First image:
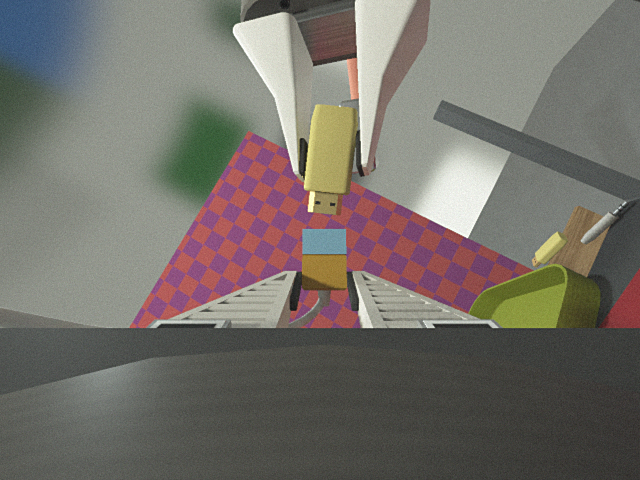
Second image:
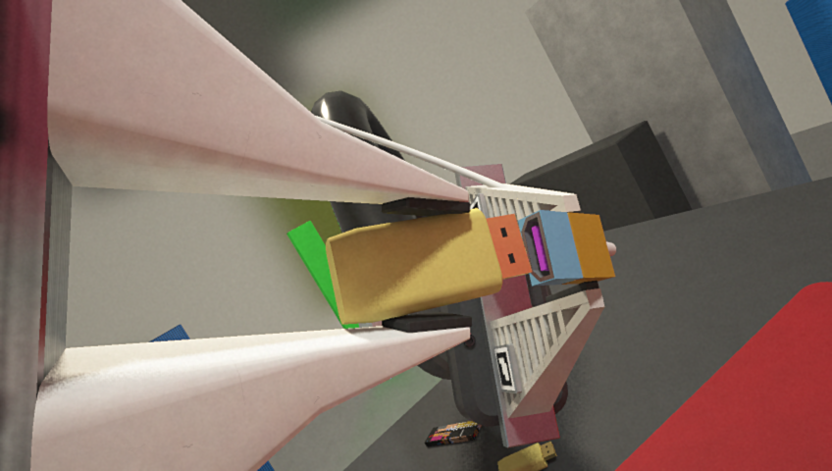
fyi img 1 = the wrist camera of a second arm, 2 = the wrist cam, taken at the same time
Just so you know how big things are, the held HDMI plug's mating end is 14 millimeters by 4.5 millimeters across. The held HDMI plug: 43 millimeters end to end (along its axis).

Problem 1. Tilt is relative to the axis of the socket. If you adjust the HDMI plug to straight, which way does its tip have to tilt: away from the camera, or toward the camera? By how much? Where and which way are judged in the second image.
Away from the camera, 14 degrees
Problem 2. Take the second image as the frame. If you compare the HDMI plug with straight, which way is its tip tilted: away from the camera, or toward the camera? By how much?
Toward the camera, 14 degrees
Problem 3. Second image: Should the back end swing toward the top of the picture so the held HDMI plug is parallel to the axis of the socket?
yes
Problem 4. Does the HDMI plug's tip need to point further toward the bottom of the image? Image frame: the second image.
Yes
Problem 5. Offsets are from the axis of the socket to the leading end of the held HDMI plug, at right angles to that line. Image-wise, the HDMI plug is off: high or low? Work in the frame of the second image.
High
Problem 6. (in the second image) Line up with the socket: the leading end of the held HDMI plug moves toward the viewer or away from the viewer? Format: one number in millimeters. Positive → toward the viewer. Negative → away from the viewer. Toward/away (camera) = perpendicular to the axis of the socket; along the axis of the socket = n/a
-2
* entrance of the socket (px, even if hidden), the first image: (324, 231)
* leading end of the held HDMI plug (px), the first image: (324, 213)
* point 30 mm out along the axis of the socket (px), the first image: (324, 163)
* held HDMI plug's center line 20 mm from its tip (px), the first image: (329, 166)
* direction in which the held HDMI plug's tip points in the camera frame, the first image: [-0.11, 0.99, 0.08]
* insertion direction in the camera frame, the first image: [0.00, 0.98, -0.21]
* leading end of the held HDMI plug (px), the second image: (519, 244)
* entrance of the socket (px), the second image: (535, 248)
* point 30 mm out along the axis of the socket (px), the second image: (436, 246)
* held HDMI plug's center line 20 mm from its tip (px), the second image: (440, 260)
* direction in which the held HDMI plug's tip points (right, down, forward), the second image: [0.93, -0.17, 0.32]
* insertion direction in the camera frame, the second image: [0.84, 0.03, 0.54]
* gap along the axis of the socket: 8 mm
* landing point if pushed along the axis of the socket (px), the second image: (543, 245)
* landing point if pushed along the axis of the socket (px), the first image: (324, 232)
